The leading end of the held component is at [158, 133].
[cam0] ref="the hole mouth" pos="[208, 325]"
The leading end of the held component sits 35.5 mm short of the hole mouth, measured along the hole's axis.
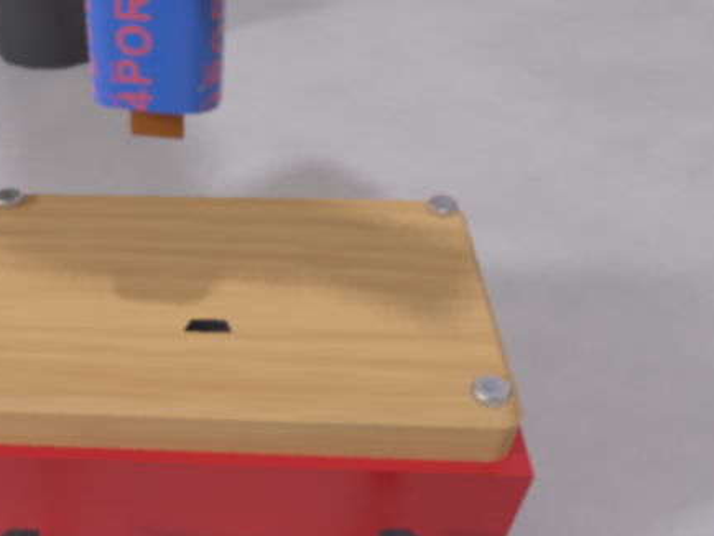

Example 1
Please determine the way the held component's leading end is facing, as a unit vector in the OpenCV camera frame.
[-0.03, 0.75, 0.67]
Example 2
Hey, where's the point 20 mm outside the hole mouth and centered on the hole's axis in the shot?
[205, 230]
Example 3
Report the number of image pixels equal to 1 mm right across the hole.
5.6
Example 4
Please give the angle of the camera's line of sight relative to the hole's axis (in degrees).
49
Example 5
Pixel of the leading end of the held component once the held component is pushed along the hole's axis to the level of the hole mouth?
[172, 318]
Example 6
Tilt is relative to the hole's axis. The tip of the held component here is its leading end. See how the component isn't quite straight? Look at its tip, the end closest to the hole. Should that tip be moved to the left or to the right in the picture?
Right
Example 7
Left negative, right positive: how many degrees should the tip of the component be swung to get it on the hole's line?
3°
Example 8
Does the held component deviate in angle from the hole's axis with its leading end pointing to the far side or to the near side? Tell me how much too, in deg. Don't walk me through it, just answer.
4° to the near side
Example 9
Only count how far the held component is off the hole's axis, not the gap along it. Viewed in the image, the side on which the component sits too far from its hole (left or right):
Left
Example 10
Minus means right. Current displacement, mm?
6.4 mm
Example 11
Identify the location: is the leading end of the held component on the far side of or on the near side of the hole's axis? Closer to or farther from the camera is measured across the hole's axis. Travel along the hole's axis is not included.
far side
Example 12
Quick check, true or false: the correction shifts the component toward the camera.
True
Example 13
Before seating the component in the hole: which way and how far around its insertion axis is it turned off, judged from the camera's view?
clockwise 5°
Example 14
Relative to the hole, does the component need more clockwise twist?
No.
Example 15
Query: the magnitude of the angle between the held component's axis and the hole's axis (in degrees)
5
